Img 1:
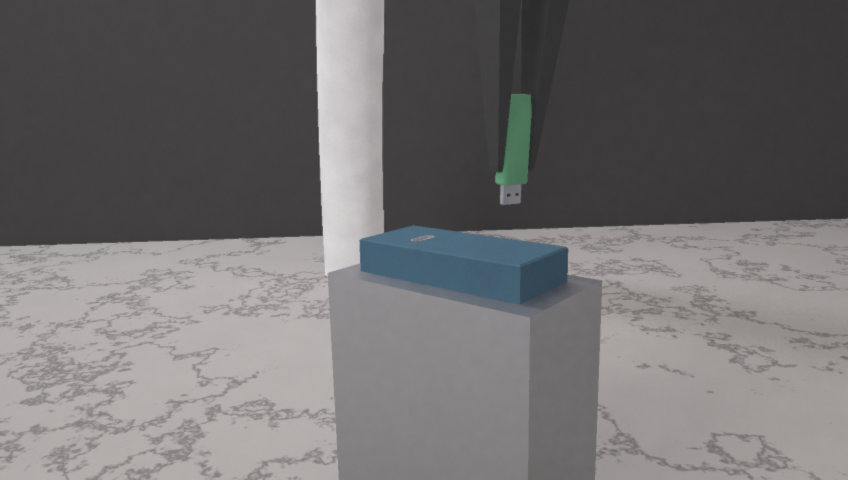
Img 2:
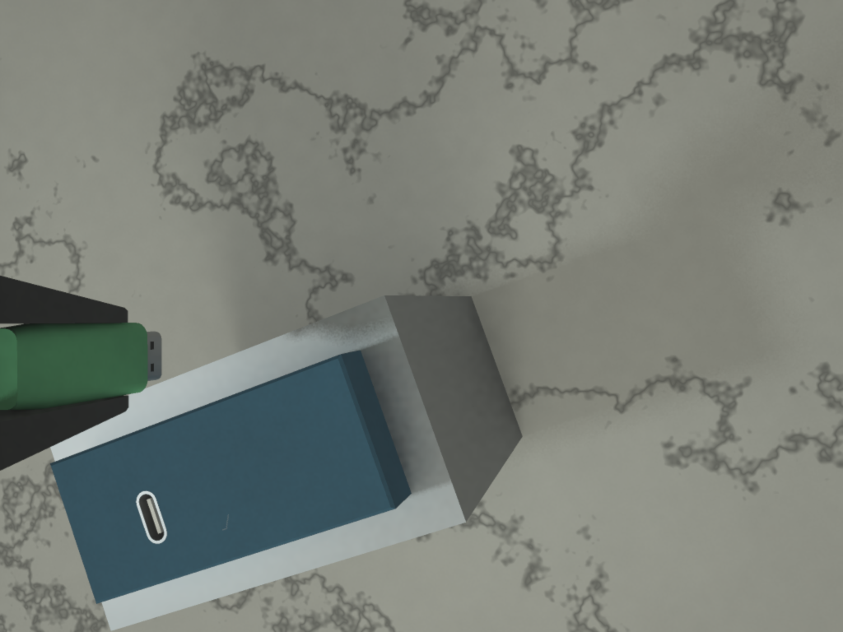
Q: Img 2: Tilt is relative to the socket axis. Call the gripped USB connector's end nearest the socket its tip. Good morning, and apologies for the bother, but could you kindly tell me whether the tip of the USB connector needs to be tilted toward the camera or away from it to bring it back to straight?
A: Toward
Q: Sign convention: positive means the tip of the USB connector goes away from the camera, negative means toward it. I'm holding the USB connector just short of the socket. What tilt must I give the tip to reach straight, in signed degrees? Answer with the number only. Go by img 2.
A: -3.1
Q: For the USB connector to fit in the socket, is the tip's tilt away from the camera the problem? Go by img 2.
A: Yes
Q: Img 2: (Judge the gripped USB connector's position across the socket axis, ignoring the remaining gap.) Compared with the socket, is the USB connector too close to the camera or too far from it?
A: Too close
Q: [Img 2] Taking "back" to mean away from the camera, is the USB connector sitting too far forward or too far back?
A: too far forward
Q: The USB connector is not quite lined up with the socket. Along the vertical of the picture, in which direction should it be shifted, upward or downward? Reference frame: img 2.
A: Downward
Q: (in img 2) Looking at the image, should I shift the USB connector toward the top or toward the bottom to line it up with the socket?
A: Shift it toward the bottom of the image.
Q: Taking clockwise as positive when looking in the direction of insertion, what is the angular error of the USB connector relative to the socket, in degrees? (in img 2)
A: 19.6°
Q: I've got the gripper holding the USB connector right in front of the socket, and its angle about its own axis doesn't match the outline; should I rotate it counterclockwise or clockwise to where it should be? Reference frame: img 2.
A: Rotate it 19.6° counterclockwise.
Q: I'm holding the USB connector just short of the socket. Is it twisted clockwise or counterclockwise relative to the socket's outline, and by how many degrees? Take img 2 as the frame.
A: Clockwise, 19.6 degrees.
